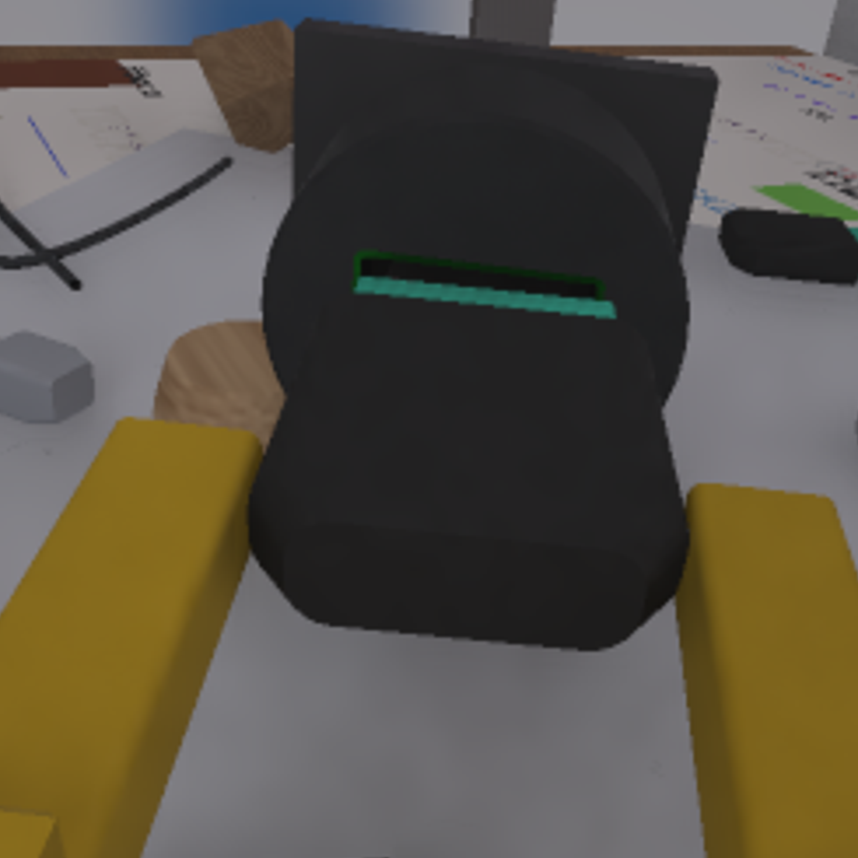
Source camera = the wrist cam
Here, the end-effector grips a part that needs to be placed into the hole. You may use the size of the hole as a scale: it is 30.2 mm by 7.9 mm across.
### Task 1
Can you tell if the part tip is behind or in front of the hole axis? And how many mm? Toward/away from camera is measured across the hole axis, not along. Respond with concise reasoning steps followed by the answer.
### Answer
Tip at (483, 317), hole at (476, 299)
Gap along the axis ≈ 11.4 mm
Pushed straight in, it lands at (488, 280)
Its miss has a component of 20.5 px toward the viewer
Scale that way ≈ 7.33 px/mm
Offset = 20.5 / 7.33 = 2.8 mm
Answer: 2.8 mm in front
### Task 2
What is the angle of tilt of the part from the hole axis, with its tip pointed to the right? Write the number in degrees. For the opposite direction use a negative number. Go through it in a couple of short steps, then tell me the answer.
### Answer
Tip at (483, 317)
50 mm back along its center line: (464, 580)
If it were straight, that would be at (450, 578)
The difference has a component of 14.5 px to the right
At about 12.71 px/mm, that's 14.5 / 12.71 = 1.1 mm
Its back end leans asin(1.1 / 50) = 1° that way, so its tip points to the left
Answer: -1
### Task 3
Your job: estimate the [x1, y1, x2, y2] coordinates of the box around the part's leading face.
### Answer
[357, 275, 613, 357]
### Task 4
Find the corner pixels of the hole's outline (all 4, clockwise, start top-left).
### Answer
(361, 255), (598, 284), (588, 341), (358, 313)
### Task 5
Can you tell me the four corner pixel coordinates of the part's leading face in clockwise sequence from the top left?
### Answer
(359, 275), (613, 301), (603, 357), (357, 332)
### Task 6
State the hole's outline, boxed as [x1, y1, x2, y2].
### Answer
[358, 255, 598, 341]
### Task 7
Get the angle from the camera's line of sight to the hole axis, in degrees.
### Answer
23
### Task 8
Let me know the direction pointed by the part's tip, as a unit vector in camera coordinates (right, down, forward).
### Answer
[0.04, -0.53, 0.85]
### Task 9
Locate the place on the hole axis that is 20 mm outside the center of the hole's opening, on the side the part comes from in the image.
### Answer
(466, 369)
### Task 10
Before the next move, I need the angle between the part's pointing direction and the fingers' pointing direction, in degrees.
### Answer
4
